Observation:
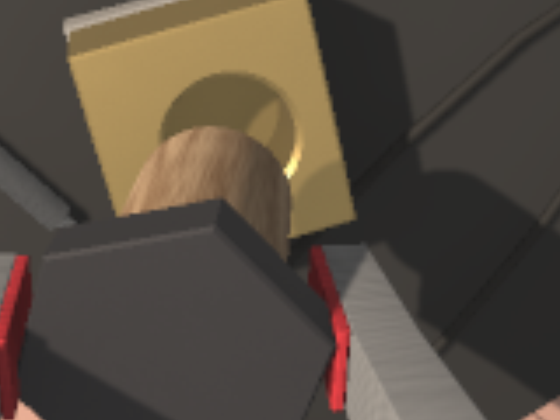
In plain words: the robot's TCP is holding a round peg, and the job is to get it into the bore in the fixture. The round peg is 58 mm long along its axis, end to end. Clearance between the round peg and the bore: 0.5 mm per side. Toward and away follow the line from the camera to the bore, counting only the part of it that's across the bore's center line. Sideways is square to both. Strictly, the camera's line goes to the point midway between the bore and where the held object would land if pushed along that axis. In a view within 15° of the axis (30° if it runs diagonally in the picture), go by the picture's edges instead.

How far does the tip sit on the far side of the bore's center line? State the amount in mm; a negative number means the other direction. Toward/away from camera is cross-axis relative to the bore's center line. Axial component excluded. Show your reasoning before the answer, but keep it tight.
Tip at (214, 196), bore at (231, 142)
Gap along the axis ≈ 34.9 mm
Pushed straight in, it lands at (194, 133)
Its miss has a component of 21.2 px to the near side
Scale that way ≈ 4.41 px/mm
Offset = 21.2 / 4.41 = 4.8 mm
Final answer: -4.8
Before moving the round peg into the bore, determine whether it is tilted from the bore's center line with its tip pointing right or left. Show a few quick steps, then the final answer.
Tip at (214, 196)
50 mm back along its center line: (175, 341)
If it were straight, that would be at (261, 340)
The difference has a component of 81.3 px left
At about 7.56 px/mm, that's 81.3 / 7.56 = 10.8 mm
Its back end leans asin(10.8 / 50) = 12° that way, so its tip points right
Final answer: right
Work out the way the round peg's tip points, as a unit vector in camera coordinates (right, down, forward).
[0.18, -0.32, 0.93]
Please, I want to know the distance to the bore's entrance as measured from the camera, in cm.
20.8 cm
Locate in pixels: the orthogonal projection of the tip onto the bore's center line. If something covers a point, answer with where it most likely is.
(258, 205)
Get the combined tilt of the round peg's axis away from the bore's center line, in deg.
13°
